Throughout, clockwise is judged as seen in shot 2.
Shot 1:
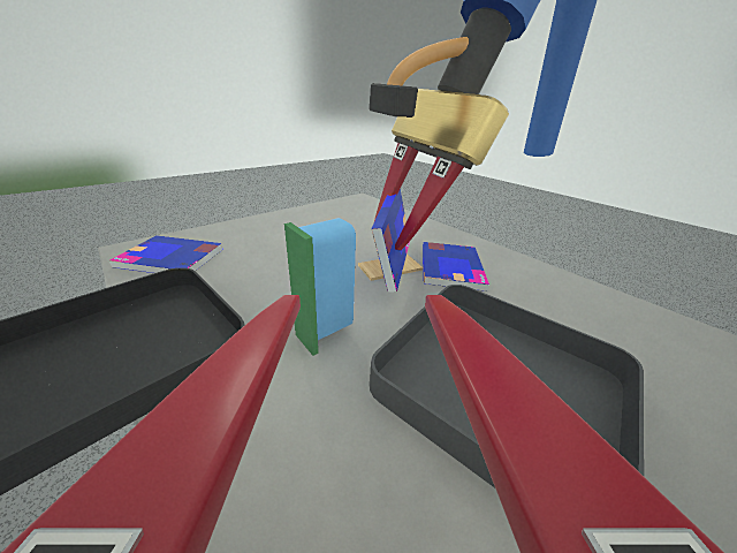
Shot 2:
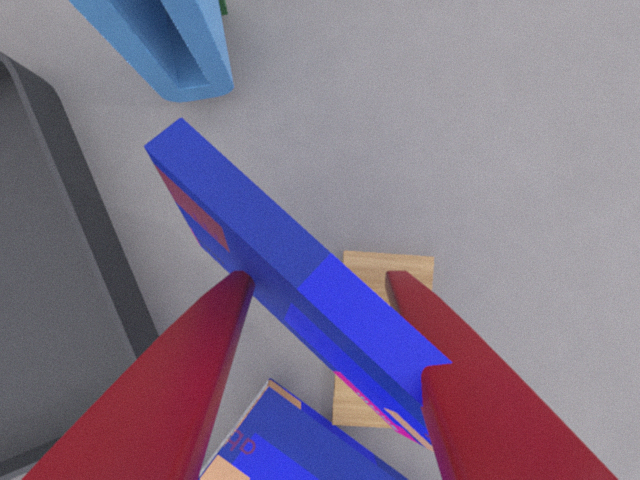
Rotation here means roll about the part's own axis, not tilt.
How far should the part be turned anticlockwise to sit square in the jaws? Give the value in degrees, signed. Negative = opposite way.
+11
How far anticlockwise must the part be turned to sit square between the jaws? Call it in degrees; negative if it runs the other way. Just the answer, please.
+11
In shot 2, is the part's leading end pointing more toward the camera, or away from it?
away
